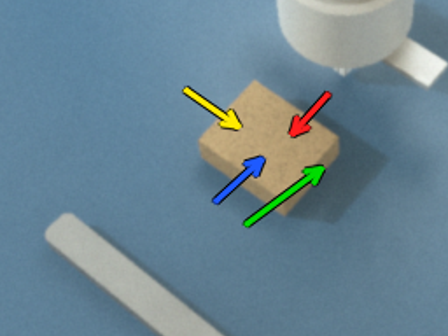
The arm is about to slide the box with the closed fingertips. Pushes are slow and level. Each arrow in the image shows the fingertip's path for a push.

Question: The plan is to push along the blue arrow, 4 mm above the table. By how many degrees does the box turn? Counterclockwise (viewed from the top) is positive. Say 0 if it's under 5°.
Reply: 0
